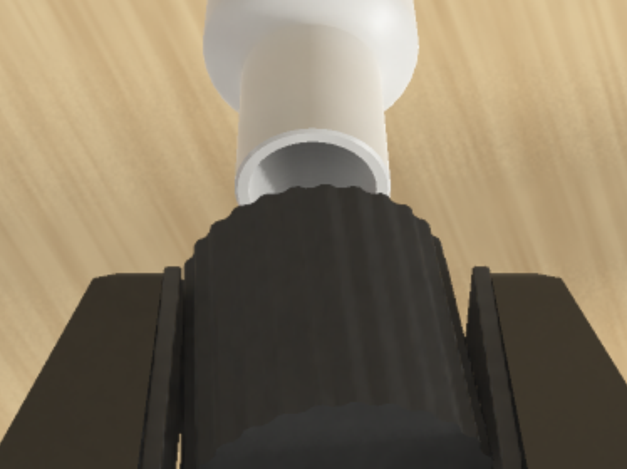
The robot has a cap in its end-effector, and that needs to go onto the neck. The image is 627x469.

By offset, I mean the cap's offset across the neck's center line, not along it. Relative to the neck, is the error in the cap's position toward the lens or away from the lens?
Toward the lens
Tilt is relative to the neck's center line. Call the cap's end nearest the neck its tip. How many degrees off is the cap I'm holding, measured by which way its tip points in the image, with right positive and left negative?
-5°
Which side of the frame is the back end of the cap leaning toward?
Right
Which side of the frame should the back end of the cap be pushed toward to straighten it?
Left
